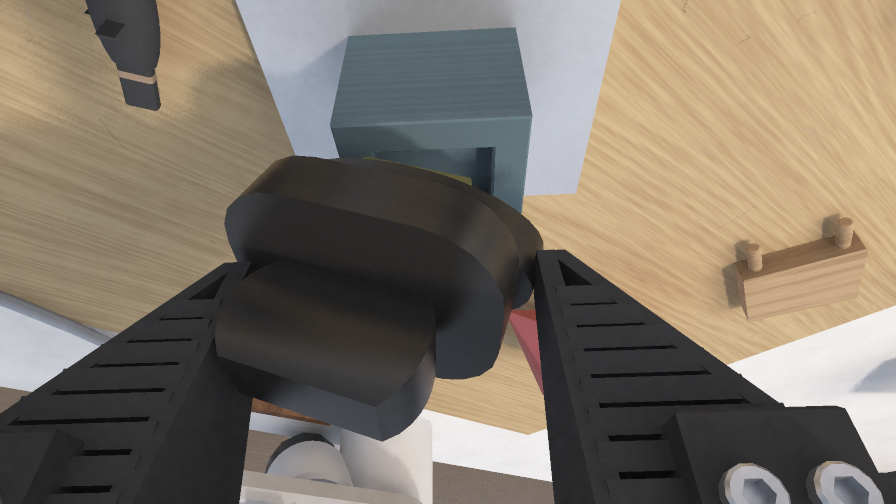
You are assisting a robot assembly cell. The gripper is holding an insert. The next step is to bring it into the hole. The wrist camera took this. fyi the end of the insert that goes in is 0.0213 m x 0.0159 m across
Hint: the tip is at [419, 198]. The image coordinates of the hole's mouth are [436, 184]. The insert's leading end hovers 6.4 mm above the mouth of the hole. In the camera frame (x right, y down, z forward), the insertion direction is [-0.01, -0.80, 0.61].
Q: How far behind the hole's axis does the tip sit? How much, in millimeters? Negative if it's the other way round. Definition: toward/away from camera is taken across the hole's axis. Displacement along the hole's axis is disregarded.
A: -2.3
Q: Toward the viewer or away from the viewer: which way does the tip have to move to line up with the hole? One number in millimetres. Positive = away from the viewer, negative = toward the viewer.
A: 2.3
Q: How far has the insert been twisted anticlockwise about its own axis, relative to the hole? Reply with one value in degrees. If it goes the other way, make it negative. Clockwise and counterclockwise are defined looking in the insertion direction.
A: -2
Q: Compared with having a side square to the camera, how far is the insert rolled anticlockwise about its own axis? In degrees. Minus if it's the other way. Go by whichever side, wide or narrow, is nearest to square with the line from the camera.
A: 25
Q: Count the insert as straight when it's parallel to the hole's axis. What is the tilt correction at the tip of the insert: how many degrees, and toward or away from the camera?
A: 7° toward the camera
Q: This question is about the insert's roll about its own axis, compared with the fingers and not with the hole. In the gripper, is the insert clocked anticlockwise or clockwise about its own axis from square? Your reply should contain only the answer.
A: Clockwise
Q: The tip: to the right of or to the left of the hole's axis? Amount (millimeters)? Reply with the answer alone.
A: 3.4 mm left
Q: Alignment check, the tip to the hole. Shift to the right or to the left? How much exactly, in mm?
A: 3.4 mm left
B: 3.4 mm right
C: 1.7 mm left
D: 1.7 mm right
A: B
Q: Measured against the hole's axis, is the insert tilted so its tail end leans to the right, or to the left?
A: Left
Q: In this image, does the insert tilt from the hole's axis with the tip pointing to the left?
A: No
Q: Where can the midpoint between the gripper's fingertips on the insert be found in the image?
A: [395, 269]
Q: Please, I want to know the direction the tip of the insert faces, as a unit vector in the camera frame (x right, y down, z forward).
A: [0.31, -0.67, 0.67]
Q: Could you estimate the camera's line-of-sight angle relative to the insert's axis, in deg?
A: 44
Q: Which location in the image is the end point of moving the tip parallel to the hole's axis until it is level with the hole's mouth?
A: [420, 175]
